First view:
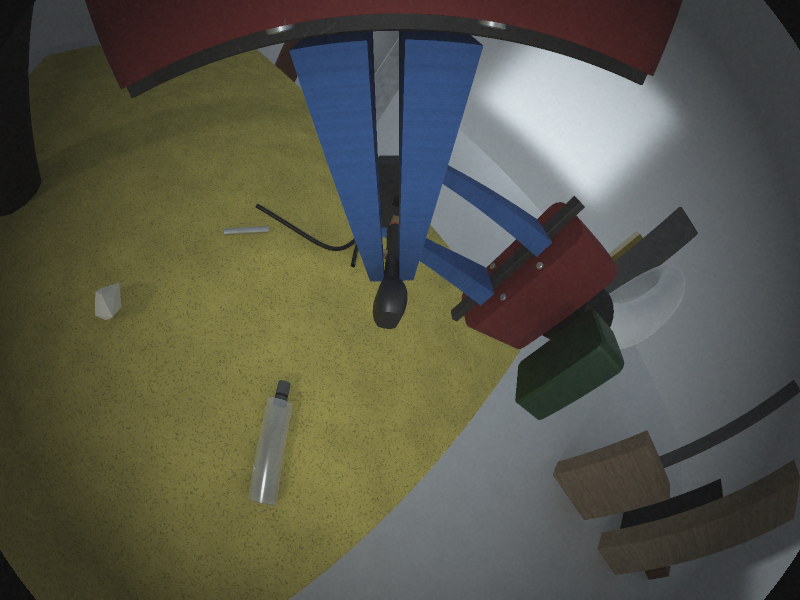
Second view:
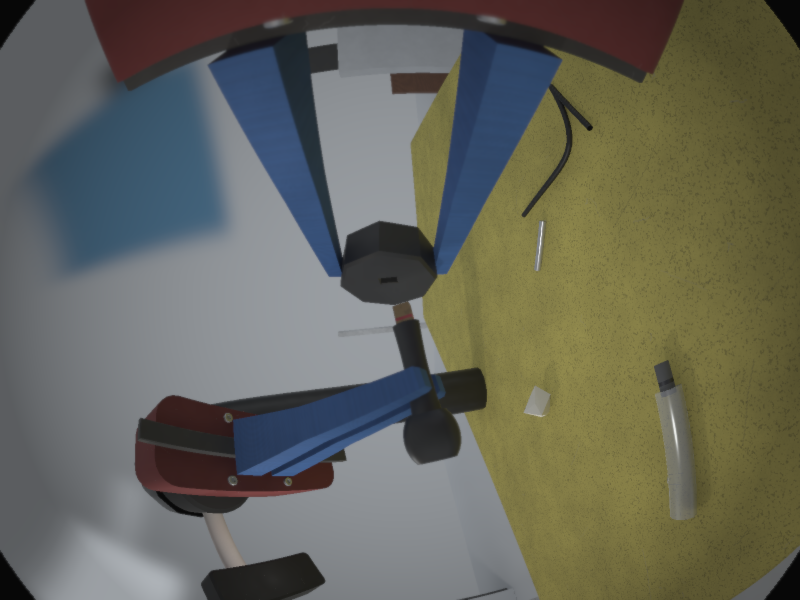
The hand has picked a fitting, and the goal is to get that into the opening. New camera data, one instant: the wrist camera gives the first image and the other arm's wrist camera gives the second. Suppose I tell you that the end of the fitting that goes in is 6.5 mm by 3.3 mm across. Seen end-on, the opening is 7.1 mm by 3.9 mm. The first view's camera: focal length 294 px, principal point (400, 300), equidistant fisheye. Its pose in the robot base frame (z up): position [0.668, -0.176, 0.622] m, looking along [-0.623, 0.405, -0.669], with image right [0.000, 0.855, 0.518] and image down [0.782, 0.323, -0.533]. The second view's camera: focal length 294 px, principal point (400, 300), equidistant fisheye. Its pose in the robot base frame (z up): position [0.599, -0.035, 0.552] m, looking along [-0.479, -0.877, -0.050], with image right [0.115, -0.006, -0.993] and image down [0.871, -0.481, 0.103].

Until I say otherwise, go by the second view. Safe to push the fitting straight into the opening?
Not yet. Swing the fitting's tail end 10 degrees to the left, pivoting on its tip. Twist it 9 degrees clockwise, as seen from its tail end. Shift the fitting 5 mm to the left and 1 mm away from the viewer. Then guide it straight in.
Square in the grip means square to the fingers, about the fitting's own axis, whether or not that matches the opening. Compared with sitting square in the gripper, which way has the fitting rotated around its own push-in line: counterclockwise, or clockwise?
It has rotated clockwise, by 15 degrees.
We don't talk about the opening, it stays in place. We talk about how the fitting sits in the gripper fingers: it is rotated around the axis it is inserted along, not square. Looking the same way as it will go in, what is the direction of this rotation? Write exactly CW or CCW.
CW
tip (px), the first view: (394, 220)
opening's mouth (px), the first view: (397, 201)
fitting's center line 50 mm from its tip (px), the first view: (389, 304)
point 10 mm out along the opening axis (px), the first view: (398, 210)
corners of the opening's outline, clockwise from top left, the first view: (396, 194), (403, 197), (398, 208), (391, 205)
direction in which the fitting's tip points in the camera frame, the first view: [0.03, -0.83, 0.55]
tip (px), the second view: (401, 305)
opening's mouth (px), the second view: (388, 280)
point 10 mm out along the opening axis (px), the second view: (389, 302)
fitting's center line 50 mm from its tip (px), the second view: (432, 438)
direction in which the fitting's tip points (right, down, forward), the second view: [-0.20, -0.85, 0.49]
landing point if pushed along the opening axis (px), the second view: (400, 279)
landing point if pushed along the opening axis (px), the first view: (394, 208)
